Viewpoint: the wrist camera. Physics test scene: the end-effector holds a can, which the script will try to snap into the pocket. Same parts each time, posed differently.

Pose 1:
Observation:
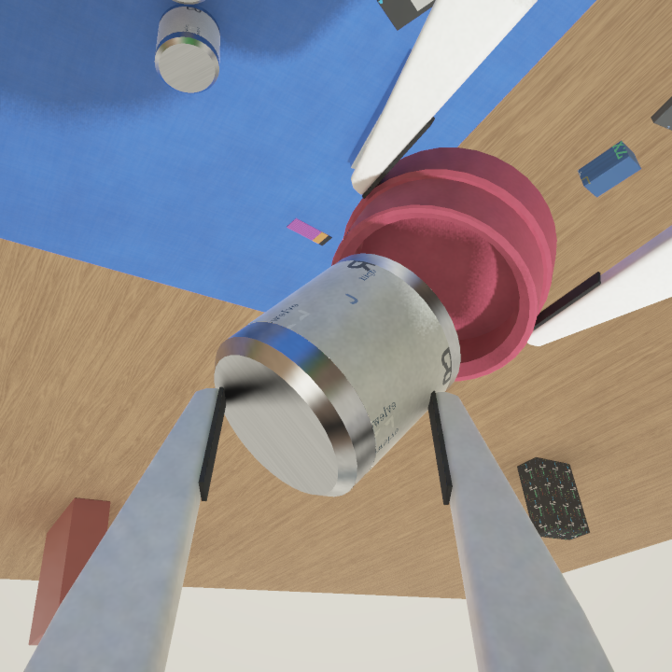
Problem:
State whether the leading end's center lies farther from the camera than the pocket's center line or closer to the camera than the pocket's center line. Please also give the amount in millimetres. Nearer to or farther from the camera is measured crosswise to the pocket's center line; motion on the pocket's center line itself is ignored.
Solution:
1.2 mm farther
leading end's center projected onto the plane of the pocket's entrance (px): (406, 298)
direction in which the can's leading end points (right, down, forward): [0.64, -0.51, 0.57]

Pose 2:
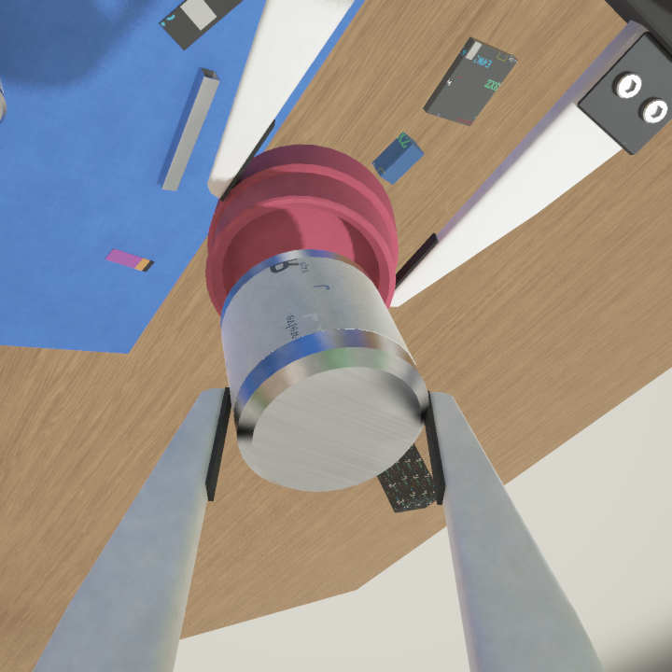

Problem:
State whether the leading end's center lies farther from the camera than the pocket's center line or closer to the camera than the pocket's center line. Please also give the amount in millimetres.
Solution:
2.9 mm closer
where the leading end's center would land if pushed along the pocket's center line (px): (303, 272)
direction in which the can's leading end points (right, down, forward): [-0.23, -0.60, 0.77]
